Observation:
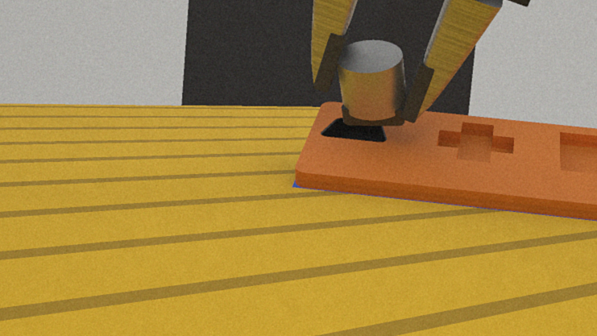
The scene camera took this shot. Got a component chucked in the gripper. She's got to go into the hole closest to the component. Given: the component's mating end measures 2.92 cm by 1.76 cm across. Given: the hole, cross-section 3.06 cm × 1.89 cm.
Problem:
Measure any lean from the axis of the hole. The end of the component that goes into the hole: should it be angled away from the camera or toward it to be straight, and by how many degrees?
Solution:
Toward the camera, 11°
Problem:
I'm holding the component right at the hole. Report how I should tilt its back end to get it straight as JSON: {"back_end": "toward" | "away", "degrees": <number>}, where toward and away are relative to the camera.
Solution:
{"back_end": "away", "degrees": 11}
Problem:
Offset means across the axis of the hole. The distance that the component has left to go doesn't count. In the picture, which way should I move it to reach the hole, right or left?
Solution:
left
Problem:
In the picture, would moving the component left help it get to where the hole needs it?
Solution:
Yes
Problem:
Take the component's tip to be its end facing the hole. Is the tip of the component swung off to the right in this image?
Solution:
Yes.
